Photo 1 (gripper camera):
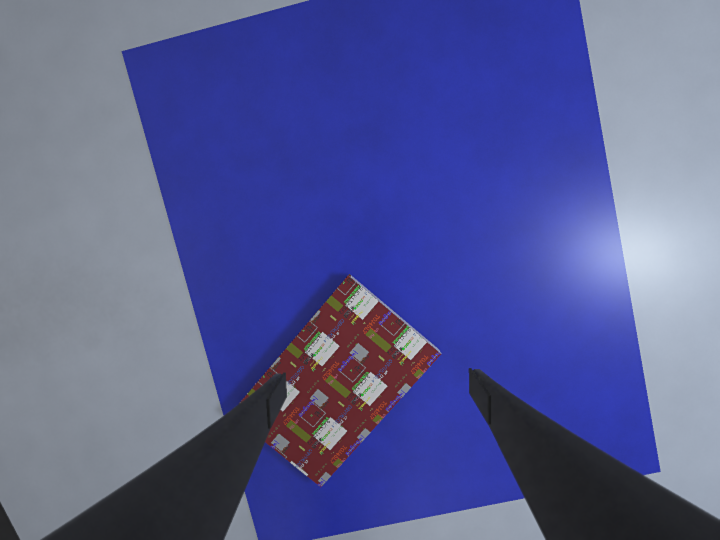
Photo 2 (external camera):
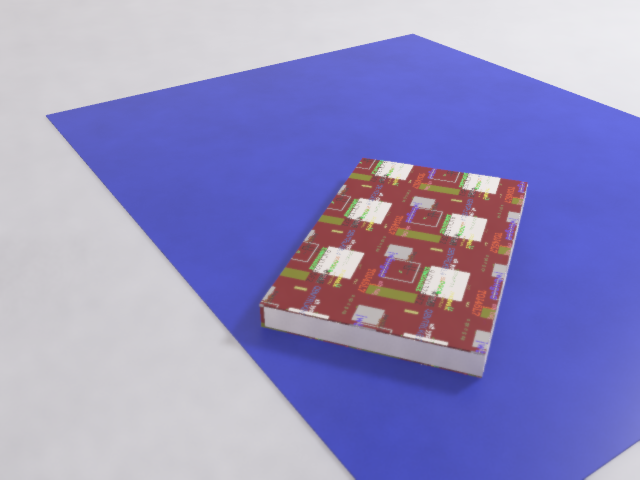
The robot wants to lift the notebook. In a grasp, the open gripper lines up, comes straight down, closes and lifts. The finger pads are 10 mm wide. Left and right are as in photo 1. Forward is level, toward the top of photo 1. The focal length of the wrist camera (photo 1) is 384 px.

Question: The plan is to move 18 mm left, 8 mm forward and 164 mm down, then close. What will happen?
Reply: It slips out as the fingers close.

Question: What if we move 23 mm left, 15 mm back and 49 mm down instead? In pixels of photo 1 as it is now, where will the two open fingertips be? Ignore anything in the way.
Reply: [264, 374] and [399, 371]

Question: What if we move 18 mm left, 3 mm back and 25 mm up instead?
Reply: [217, 424] and [433, 420]

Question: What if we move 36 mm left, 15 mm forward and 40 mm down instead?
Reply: [231, 323] and [375, 319]

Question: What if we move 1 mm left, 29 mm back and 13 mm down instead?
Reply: [293, 437] and [457, 434]

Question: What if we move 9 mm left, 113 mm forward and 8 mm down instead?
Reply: [263, 92] and [448, 83]

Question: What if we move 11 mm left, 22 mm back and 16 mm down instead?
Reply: [270, 418] and [432, 415]

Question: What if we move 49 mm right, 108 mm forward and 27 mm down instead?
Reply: [407, 118] and [575, 111]

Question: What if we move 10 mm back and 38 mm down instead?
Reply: [303, 373] and [448, 370]
